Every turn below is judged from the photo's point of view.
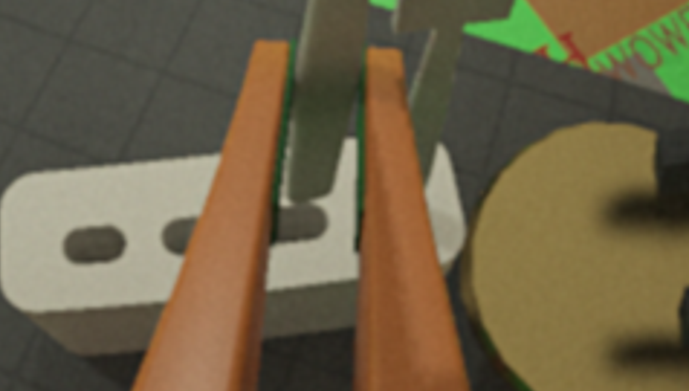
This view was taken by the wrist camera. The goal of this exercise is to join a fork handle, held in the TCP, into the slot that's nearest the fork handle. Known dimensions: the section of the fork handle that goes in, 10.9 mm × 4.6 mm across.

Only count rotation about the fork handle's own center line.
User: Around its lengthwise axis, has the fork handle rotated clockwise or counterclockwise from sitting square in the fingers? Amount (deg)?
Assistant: Counterclockwise, 19°
